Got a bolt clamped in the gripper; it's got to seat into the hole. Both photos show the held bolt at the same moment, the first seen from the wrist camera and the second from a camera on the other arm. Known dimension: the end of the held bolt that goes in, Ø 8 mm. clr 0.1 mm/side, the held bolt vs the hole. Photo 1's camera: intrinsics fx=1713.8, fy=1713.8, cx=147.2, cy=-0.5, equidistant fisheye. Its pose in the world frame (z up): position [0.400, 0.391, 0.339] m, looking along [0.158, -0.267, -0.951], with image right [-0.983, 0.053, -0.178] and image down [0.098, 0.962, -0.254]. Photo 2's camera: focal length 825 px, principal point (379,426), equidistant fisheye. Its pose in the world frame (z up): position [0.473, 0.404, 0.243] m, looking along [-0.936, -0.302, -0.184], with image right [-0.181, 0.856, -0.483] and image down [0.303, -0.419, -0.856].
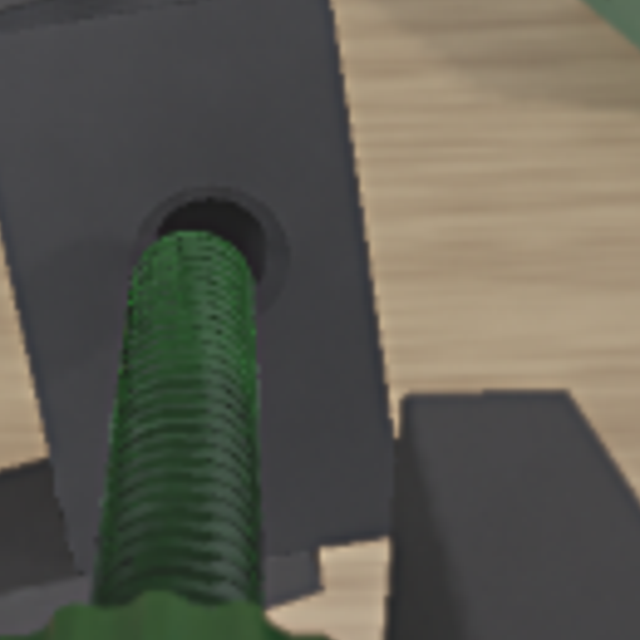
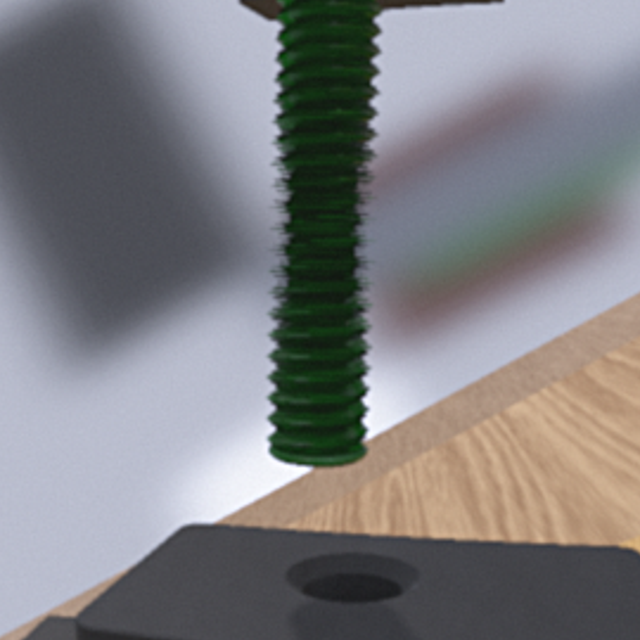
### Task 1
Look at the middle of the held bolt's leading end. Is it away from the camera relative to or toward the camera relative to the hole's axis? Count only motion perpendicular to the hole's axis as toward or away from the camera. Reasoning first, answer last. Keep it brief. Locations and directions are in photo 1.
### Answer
Photo 1: tip at (191,285), hole at (210,260)
Photo 2: tip at (317,455), hole at (352,575)
Let g be the gap along the axis, d the offset away from photo 1's camera, and s the offset to the right in photo 1
s ≈ -1.3 mm
In photo 1 it looks 1.5 mm out along the axis: 0.38 g + 0.93 d + 0.01 s = 1.5
In photo 2 it looks 9.2 mm out along the axis: 0.93 g - 0.11 d + 0.35 s = 9.2
Solving: g = 10.1 mm, d = -2.5 mm
Answer: toward
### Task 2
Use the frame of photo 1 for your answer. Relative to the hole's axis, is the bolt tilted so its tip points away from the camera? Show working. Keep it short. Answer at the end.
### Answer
If it were straight, the bolt would be seen about 23° from end-on
It's seen about 25° from end-on
Its tail end leans 25 - 23 = 2° away from the camera, so its tip points toward the camera
Answer: no
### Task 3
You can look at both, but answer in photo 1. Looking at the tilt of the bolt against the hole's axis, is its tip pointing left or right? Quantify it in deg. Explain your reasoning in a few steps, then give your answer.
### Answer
Tip at (191,285)
30 mm back along its center line: (179,545)
If it were straight, that would be at (198,530)
The difference has a component of 18.9 px left
At about 21.2 px/mm, that's 18.9 / 21.2 = 0.9 mm
Its tail end leans asin(0.9 / 30) = 2° that way, so its tip points right
Answer: 2° right
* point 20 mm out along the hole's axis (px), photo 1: (217,388)
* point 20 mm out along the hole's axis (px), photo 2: (354,326)
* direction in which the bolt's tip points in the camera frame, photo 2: [-0.03, 0.97, 0.23]
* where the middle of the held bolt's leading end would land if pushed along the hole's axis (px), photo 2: (318,578)
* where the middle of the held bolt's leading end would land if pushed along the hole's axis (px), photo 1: (190,227)
